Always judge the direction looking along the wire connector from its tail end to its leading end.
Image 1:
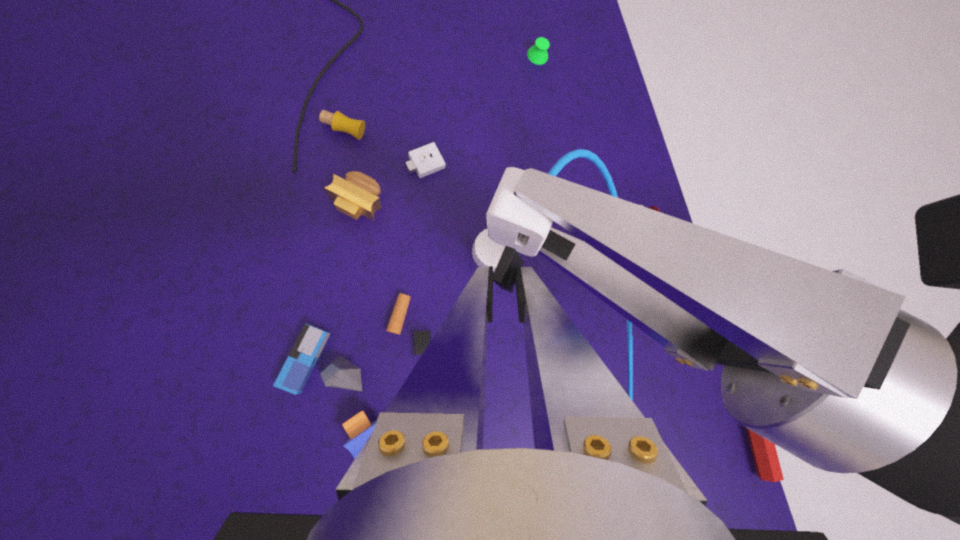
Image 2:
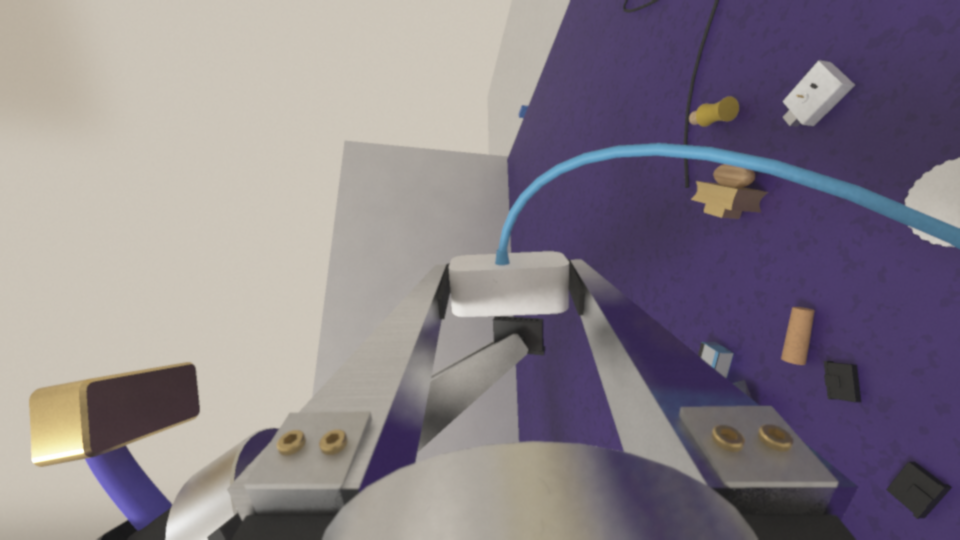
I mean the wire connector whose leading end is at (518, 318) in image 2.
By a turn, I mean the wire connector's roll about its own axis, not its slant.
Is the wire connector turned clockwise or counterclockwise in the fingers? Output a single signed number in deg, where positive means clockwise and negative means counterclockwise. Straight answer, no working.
-14
